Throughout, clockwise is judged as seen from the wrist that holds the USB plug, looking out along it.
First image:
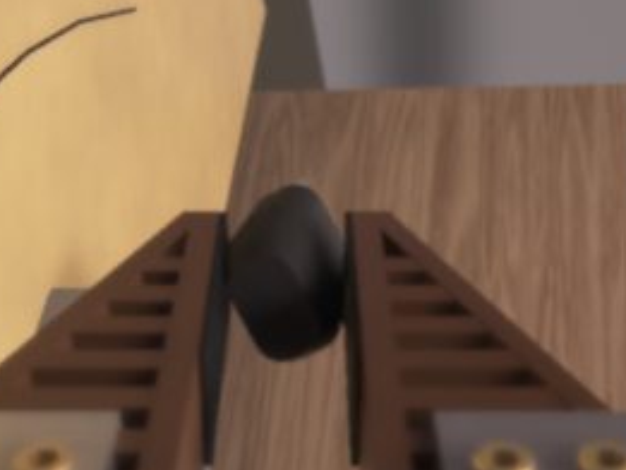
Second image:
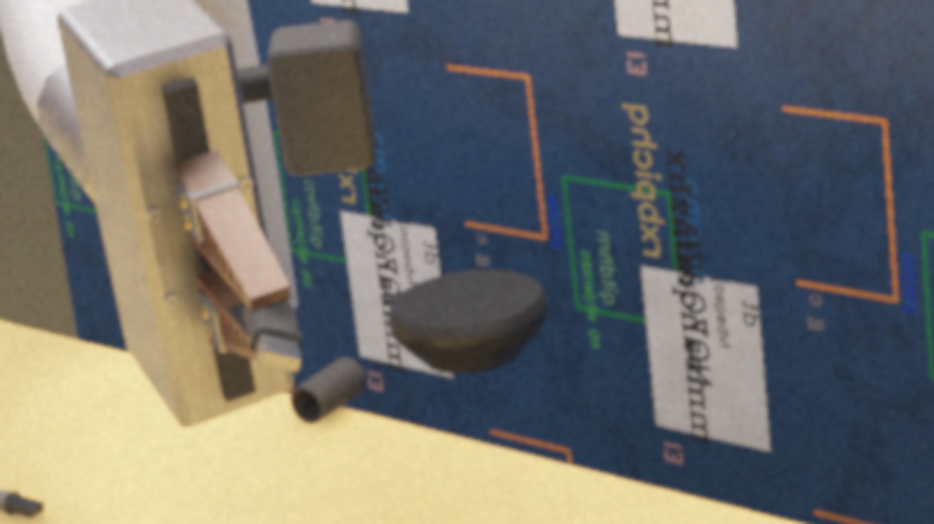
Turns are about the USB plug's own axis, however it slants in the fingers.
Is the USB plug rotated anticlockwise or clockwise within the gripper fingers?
Anticlockwise
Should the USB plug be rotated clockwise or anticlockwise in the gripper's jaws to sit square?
Clockwise
